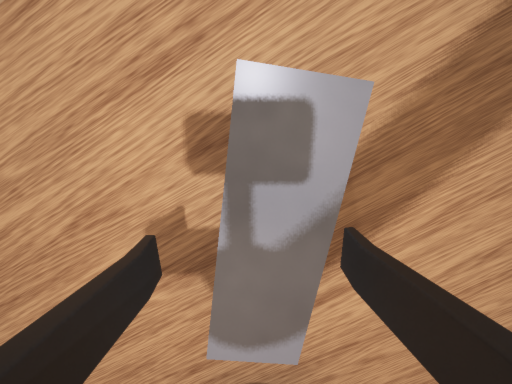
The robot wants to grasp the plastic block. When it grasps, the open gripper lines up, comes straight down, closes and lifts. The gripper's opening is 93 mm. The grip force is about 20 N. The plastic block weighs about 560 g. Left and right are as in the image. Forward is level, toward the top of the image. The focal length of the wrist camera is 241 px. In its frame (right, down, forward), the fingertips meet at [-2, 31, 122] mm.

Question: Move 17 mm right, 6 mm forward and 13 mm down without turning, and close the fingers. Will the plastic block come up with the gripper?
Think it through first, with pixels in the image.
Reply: Open fingertips: [196, 232] and [364, 225]
Their height above the table: 55 mm
Way in: clear.
Between the pads: nothing. They close 3 mm short of it.
Answer: No

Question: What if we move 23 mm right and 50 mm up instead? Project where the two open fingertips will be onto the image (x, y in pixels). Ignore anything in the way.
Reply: [180, 346] and [472, 331]

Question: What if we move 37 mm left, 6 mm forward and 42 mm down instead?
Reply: [122, 211] and [264, 206]

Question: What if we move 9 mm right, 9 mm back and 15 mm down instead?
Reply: [184, 254] and [345, 247]

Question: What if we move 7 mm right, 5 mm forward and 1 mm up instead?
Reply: [170, 248] and [357, 241]

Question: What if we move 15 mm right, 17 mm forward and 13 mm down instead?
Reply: [192, 213] and [364, 207]

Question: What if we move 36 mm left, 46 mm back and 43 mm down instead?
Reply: [137, 277] and [264, 271]
